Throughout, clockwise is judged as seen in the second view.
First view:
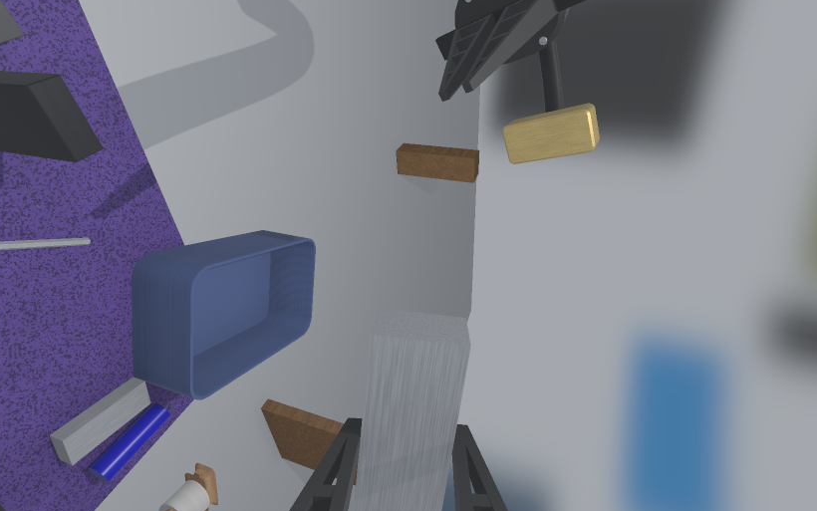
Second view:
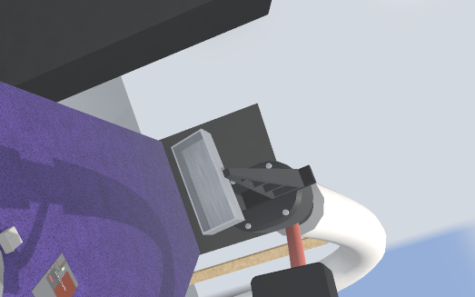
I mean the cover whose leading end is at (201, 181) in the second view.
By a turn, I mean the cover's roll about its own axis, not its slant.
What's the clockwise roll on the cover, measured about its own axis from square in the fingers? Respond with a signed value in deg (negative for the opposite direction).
-3
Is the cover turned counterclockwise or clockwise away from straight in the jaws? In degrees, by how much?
3° counterclockwise
